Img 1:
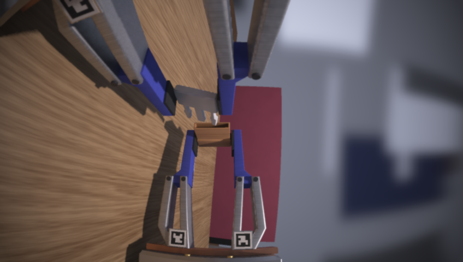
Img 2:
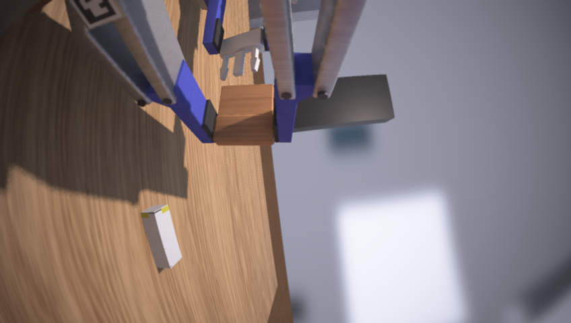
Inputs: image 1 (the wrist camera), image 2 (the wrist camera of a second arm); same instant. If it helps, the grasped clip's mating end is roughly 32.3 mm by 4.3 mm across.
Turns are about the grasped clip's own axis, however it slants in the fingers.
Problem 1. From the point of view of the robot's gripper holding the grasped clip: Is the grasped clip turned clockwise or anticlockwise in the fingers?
clockwise

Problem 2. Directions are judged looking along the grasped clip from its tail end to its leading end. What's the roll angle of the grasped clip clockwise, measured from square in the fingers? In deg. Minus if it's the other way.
18

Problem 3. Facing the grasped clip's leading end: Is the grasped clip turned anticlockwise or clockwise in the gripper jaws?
anticlockwise

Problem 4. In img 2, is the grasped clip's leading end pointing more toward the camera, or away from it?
toward

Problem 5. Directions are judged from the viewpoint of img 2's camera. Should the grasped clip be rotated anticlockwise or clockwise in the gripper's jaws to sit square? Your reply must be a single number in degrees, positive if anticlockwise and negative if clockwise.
-18
